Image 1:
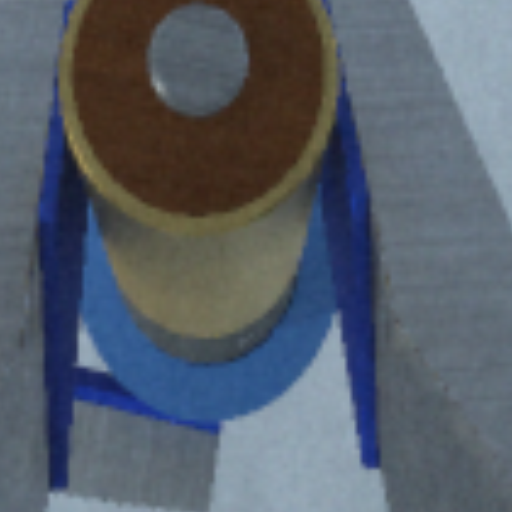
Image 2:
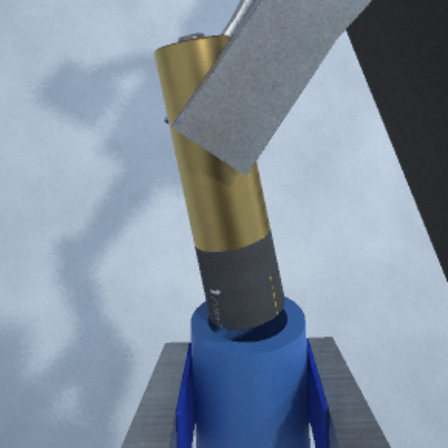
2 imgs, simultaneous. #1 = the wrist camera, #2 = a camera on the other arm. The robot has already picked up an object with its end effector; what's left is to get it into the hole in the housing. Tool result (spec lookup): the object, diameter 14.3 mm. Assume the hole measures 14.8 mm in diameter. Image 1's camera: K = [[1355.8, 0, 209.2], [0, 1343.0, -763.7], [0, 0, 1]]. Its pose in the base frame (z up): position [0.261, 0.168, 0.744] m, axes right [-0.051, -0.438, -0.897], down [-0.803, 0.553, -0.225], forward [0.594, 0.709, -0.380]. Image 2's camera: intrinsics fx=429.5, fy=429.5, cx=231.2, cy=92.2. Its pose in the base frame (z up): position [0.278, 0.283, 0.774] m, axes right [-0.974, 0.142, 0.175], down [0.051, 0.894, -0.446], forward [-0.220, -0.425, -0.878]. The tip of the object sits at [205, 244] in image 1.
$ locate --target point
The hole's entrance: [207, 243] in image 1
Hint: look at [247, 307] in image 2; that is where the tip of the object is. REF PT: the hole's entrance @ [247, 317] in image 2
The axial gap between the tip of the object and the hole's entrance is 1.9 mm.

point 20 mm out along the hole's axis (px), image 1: [197, 245]
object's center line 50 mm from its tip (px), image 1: [198, 63]
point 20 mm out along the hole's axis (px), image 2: [243, 211]
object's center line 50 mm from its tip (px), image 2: [192, 42]
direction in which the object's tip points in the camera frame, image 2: [0.20, 0.98, 0.03]
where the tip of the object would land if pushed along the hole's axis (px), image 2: [247, 318]
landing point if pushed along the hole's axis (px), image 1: [206, 243]

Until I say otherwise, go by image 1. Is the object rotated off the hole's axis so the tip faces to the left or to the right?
left

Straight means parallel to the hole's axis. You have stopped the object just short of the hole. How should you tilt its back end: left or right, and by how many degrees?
Left, 1.5°

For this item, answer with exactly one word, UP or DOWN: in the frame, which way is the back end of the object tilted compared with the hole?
UP

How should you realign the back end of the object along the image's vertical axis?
Tilt it down
